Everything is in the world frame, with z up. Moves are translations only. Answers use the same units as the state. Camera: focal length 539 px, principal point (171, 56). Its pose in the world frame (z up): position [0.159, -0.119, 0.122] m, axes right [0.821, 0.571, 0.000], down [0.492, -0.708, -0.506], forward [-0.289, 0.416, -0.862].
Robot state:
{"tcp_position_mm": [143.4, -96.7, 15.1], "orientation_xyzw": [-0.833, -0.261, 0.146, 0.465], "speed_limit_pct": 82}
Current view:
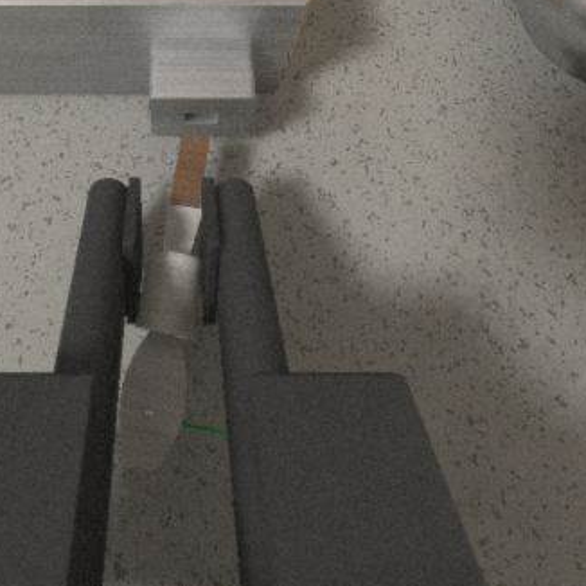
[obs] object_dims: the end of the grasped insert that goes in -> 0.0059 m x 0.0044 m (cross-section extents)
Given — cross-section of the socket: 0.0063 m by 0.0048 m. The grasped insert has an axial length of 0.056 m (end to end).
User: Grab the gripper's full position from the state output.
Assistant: [143.4, -96.7, 15.1]
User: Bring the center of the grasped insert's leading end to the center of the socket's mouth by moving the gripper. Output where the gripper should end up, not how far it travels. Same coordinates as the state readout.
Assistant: [142.1, -93.0, 17.8]
